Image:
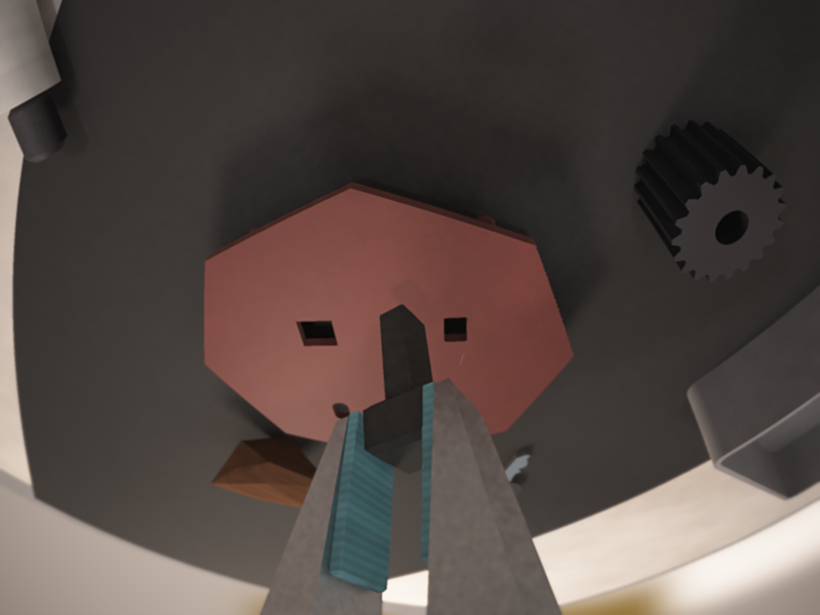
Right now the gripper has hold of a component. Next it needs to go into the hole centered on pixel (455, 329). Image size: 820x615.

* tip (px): (402, 321)
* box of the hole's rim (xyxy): [443, 317, 468, 342]
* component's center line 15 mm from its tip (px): (410, 389)
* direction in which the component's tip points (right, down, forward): [-0.09, -0.71, 0.70]
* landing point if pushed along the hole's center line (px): (404, 272)

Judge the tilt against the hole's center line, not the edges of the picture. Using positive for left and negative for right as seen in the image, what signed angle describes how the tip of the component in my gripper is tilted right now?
6°

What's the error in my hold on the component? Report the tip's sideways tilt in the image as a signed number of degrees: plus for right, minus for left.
-6°

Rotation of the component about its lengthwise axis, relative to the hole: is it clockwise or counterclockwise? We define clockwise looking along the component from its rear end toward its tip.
counterclockwise

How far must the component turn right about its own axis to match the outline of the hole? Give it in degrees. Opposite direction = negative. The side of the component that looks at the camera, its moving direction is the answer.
+29

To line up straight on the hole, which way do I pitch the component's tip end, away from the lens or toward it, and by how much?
Away from the lens, 3°

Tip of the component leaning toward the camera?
Yes

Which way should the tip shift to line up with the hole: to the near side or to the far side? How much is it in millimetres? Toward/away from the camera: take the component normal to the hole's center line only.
17.6 mm to the far side

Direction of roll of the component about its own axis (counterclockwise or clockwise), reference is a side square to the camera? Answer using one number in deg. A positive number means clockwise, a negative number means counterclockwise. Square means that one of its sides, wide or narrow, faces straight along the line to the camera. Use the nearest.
-29
